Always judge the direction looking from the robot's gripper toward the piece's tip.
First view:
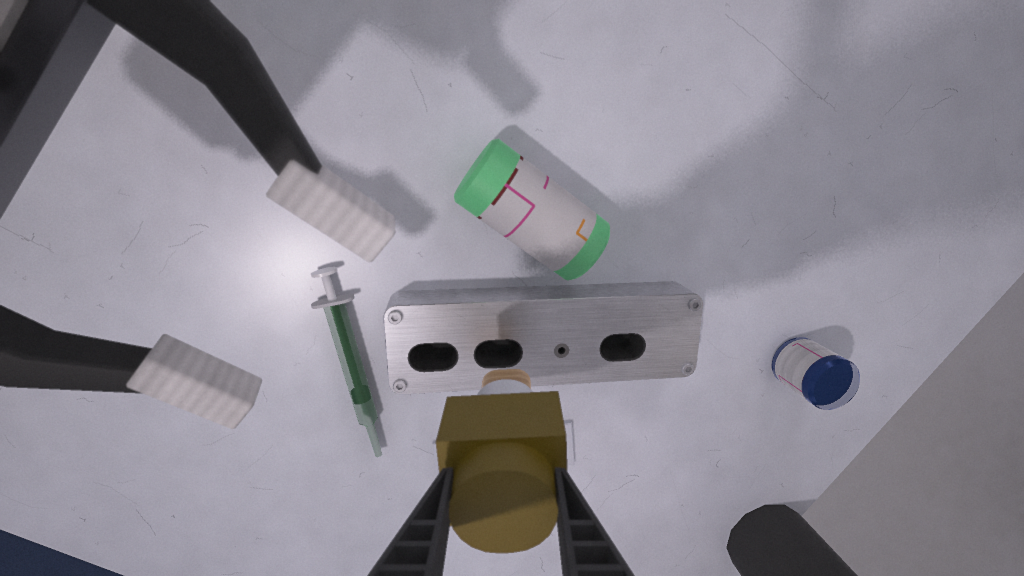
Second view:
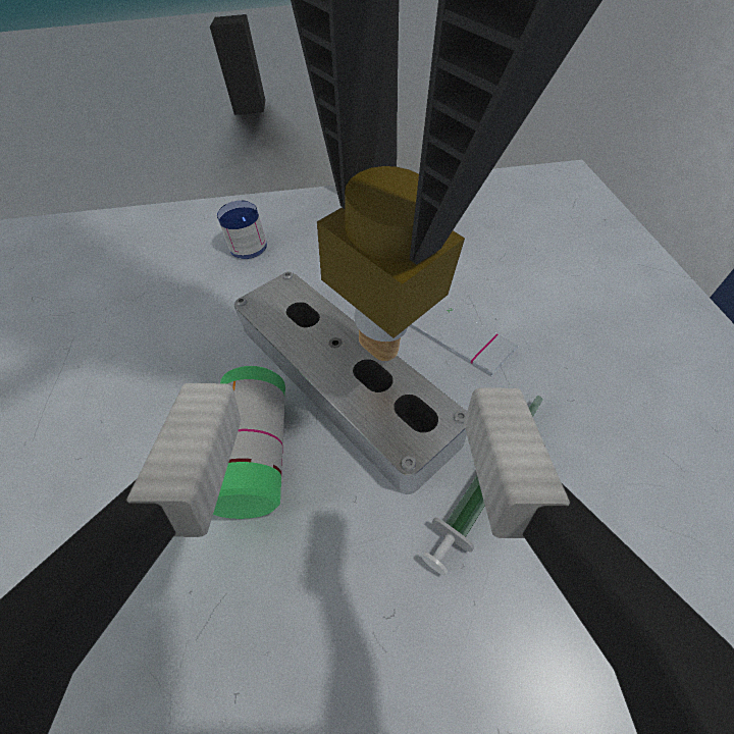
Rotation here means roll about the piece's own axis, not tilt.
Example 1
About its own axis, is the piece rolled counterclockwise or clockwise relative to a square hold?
counterclockwise
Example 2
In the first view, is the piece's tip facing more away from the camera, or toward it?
away
